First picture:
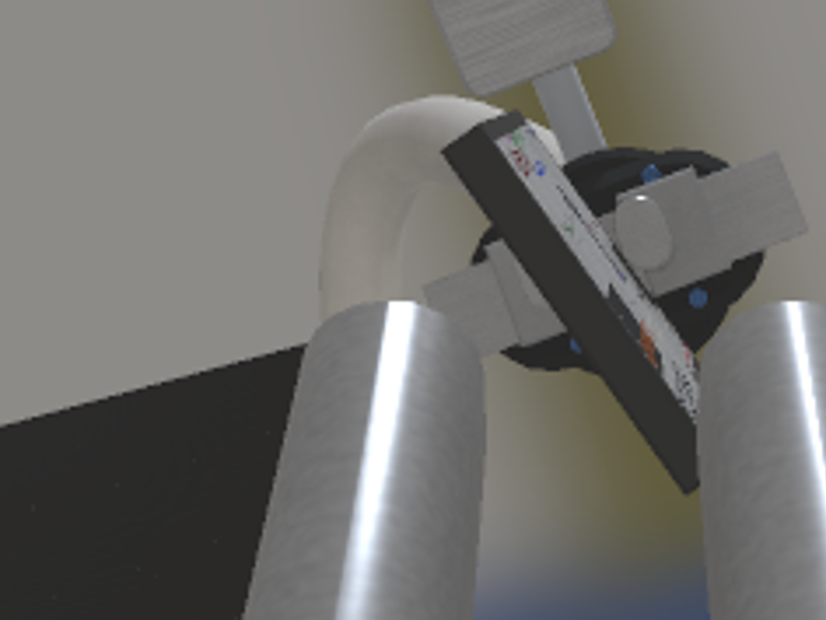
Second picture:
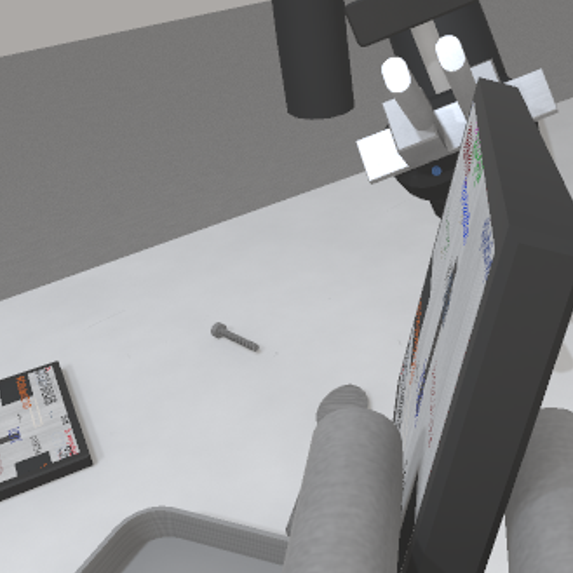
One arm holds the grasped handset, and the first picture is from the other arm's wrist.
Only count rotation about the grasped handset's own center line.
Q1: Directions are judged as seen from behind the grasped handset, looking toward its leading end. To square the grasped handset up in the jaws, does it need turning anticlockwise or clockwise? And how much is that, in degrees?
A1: Anticlockwise, 14.5 deg
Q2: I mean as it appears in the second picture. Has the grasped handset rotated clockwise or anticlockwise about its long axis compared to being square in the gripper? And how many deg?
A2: Clockwise, 14.5 deg
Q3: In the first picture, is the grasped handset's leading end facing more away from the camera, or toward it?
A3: Toward
